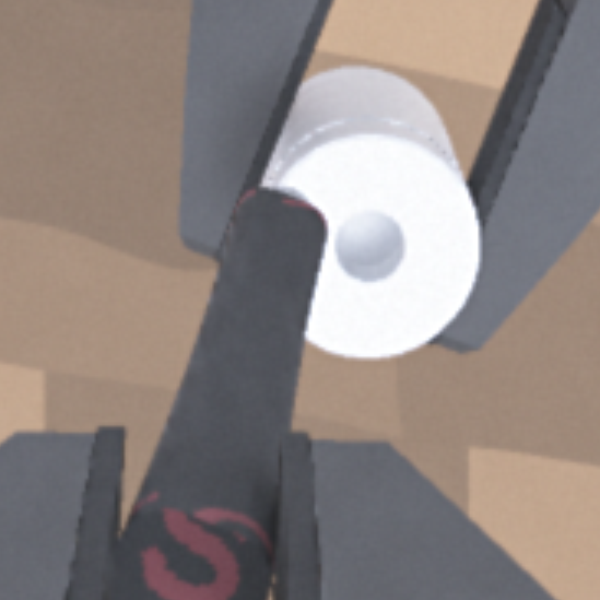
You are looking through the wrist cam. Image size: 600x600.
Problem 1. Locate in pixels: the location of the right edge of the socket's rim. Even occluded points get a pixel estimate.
[405, 241]

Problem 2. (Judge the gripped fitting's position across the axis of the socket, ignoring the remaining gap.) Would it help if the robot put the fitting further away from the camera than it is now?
Yes

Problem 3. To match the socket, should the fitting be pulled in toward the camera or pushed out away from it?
Pushed out

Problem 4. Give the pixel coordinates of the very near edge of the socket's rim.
[365, 211]

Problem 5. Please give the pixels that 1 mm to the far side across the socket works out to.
11.1

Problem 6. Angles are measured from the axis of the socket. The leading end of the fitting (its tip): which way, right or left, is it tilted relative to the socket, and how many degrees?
Right, 4°

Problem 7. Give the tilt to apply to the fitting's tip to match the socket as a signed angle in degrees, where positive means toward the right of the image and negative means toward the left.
-4°

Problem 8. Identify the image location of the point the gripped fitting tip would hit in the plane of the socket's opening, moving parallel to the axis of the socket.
[279, 170]

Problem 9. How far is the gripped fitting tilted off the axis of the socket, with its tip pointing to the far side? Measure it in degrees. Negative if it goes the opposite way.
3

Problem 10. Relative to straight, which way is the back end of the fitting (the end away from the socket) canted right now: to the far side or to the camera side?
Camera side

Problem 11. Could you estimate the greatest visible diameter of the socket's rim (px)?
72

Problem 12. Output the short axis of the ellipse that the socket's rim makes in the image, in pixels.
70

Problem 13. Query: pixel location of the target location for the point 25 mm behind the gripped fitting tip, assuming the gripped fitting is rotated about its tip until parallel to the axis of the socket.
[287, 315]

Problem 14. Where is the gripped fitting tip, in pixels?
[282, 219]

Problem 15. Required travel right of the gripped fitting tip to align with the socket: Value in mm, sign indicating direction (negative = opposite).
7.3

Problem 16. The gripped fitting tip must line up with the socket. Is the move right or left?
right

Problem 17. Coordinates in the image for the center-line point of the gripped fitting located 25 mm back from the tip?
[262, 298]

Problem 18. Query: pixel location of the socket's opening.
[369, 246]
